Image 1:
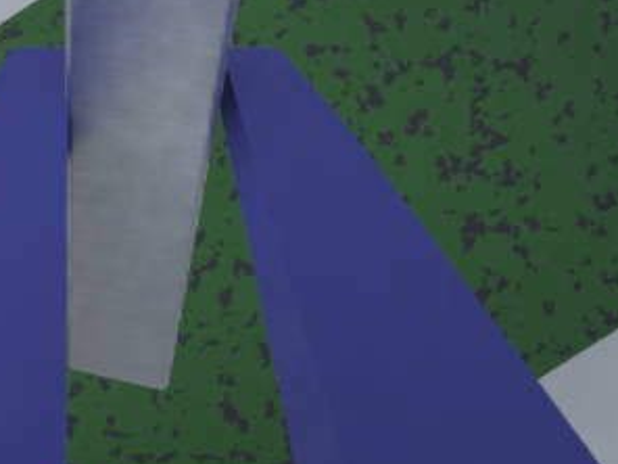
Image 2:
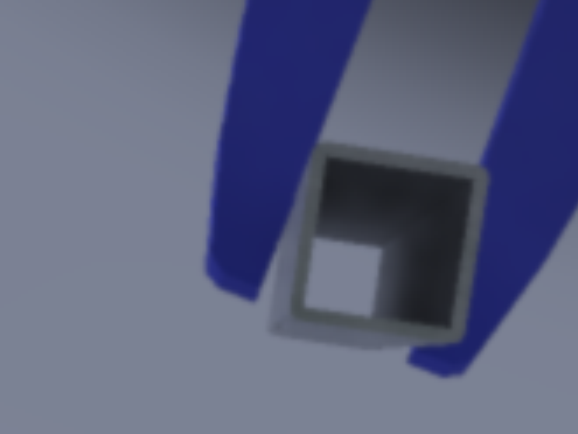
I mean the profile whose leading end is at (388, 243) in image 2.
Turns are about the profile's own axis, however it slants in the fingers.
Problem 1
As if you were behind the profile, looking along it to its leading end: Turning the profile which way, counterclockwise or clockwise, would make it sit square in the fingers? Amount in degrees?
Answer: Counterclockwise, 13°
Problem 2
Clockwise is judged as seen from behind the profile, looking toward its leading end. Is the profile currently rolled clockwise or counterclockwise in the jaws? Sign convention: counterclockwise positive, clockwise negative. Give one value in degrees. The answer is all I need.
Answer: -13
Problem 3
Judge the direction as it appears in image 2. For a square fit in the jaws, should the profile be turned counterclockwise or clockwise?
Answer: Clockwise
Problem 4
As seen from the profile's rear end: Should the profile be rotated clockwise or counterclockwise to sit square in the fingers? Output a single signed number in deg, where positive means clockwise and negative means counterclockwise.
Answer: -13
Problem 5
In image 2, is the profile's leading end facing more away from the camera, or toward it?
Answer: Toward
